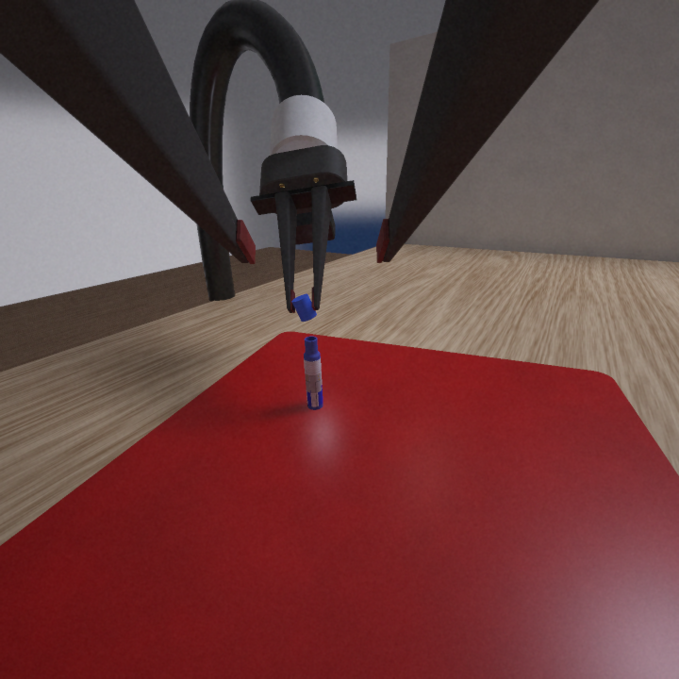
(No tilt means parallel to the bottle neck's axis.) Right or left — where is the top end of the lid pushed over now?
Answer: It is pushed over to the left.
